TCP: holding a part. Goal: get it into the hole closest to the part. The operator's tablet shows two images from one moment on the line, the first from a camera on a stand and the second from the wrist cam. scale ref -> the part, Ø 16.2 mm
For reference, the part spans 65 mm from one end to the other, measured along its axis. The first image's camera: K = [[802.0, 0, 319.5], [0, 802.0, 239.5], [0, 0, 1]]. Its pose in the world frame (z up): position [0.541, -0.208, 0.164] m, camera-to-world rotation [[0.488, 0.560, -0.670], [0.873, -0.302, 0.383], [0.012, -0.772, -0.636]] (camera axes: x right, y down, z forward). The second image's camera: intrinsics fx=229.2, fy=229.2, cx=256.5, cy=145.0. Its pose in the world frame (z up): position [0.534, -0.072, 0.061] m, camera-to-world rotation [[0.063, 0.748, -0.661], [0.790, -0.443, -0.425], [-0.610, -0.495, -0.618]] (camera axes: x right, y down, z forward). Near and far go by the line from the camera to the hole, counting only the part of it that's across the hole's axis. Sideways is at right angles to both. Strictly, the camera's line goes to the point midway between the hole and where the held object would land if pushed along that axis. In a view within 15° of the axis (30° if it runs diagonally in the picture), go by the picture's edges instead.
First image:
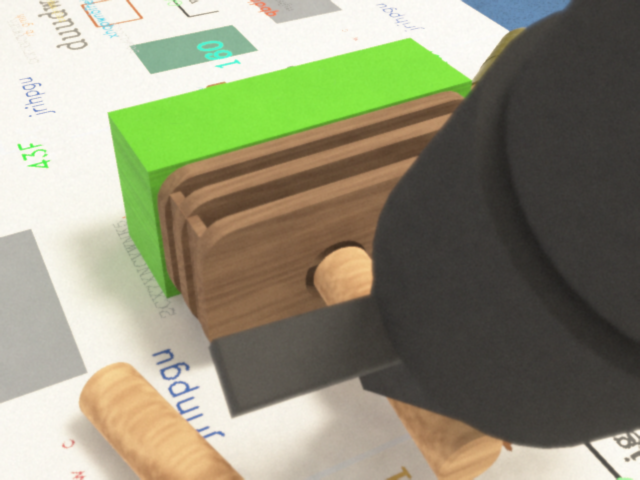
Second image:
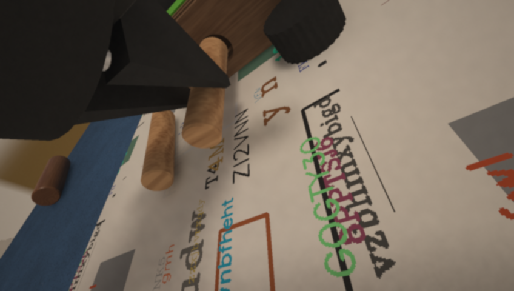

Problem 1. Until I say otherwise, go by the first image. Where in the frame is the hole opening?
(336, 270)
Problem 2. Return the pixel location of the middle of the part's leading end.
(339, 268)
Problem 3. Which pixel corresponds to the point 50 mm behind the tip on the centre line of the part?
(436, 410)
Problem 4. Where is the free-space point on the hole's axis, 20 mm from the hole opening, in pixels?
(376, 316)
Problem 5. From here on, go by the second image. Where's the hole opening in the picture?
(216, 50)
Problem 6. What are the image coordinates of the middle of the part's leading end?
(213, 49)
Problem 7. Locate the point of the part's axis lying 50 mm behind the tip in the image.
(205, 111)
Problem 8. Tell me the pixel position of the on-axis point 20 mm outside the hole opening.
(214, 68)
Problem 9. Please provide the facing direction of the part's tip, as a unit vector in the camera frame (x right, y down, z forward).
[-0.04, -0.80, 0.60]
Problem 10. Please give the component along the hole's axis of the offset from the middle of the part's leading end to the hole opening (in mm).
1.9 mm
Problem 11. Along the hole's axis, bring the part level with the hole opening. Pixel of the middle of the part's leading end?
(213, 48)
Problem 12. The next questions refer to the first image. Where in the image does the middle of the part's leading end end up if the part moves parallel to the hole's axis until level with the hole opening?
(336, 264)
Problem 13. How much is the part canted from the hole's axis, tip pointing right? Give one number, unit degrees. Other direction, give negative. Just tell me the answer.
+5.1
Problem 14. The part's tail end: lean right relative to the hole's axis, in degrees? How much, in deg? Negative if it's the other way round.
-5.1
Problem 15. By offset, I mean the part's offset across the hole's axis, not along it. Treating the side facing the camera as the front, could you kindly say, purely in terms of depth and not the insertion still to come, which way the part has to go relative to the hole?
Toward the back
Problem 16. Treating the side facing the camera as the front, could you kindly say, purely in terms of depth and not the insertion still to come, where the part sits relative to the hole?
In front of it
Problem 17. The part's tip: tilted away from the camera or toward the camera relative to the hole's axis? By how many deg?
toward, 0.4 degrees
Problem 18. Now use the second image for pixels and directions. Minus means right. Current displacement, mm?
1.8 mm
